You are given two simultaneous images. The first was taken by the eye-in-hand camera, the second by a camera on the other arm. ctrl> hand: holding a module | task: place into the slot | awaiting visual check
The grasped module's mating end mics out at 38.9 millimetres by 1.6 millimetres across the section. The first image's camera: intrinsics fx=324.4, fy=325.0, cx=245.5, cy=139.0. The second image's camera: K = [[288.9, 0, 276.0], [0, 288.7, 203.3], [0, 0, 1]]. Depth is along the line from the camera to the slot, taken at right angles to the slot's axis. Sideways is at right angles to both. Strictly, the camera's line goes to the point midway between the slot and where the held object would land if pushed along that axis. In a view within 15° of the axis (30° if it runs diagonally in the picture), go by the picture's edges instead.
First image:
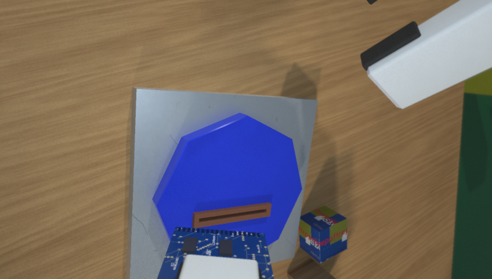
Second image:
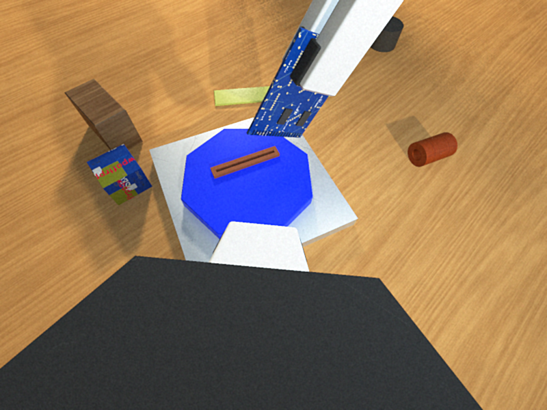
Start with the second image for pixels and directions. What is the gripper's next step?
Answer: Swing the module's tail end 25 degrees left and 11 degrees closer to the camera, pivoting on its leading end. Shift the module 1.79 cm left and 0.34 cm closer to the camera. Then push it straight in.
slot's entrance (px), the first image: (235, 215)
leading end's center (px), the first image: (220, 231)
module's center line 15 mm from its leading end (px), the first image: (219, 249)
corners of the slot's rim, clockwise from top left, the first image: (199, 218), (267, 209), (266, 212), (199, 222)
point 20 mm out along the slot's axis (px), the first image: (254, 233)
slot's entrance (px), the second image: (245, 160)
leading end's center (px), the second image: (274, 135)
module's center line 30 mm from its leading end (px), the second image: (300, 92)
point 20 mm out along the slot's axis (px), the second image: (243, 139)
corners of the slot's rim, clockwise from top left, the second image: (215, 169), (273, 149), (274, 152), (216, 172)
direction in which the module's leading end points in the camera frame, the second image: [-0.45, 0.58, 0.68]
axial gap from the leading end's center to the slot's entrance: 1.92 cm
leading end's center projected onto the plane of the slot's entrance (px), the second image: (273, 156)
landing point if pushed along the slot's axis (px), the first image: (203, 212)

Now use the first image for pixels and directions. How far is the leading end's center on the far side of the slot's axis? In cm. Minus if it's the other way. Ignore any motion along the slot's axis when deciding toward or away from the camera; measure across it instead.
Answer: -1.52

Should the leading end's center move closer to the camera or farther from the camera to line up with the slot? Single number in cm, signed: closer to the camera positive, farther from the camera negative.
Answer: -1.52
